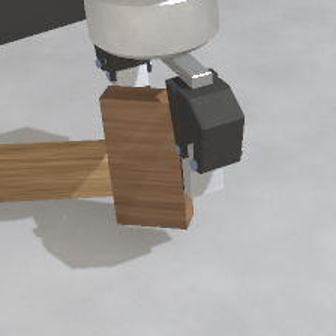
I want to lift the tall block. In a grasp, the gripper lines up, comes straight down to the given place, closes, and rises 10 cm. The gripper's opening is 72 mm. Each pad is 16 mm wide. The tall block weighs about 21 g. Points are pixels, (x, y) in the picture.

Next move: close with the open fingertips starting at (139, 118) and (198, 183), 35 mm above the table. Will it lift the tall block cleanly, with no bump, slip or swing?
Yes.
